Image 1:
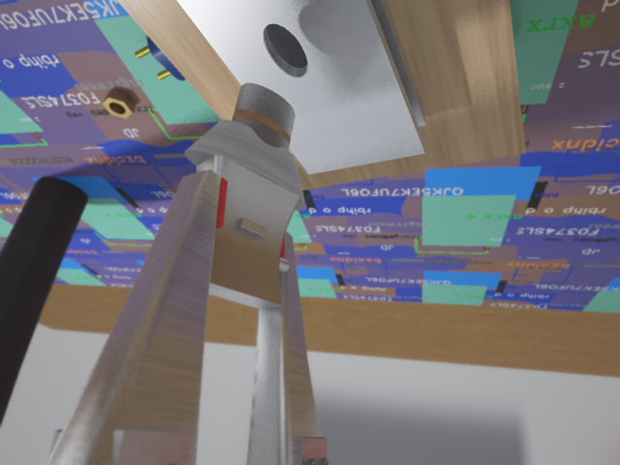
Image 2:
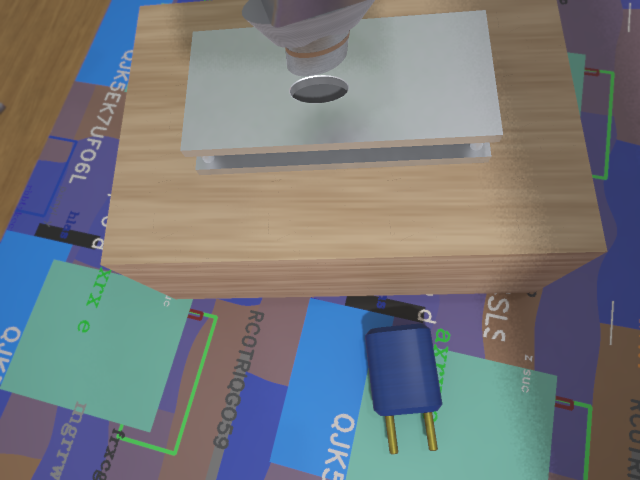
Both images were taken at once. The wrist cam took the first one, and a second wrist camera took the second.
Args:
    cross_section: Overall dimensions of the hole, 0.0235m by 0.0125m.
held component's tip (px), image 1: (269, 100)
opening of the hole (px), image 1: (286, 52)
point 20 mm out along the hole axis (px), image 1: (276, 92)
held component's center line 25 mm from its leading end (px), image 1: (254, 164)
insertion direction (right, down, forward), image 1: [0.14, -0.87, 0.47]
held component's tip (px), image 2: (317, 60)
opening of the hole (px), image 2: (318, 89)
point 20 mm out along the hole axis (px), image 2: (313, 54)
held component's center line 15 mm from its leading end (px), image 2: (317, 32)
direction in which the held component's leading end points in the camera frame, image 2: [-0.02, 0.23, 0.97]
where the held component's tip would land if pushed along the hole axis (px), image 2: (322, 96)
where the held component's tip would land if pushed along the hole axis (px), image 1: (279, 58)
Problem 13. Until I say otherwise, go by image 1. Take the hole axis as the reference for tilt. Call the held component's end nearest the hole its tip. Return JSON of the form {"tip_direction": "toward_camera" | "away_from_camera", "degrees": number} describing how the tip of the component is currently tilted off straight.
{"tip_direction": "toward_camera", "degrees": 8}
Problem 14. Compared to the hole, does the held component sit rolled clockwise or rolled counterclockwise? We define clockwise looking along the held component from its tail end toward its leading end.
counterclockwise
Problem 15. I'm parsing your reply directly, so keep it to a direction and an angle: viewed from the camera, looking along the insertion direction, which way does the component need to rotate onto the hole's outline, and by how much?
clockwise 21°
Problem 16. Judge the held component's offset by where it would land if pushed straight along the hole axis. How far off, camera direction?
3.5 mm too far from the camera.
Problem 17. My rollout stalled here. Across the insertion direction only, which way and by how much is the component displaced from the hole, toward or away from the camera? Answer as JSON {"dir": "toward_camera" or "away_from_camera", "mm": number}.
{"dir": "away_from_camera", "mm": 3.5}
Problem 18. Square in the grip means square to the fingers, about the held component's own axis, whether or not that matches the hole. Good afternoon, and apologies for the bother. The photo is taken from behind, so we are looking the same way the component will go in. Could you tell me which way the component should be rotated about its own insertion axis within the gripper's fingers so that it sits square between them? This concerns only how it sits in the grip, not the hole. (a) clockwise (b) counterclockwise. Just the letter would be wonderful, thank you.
a
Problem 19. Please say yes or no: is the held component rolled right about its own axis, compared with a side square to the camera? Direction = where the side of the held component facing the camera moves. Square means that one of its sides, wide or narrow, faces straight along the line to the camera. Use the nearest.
yes
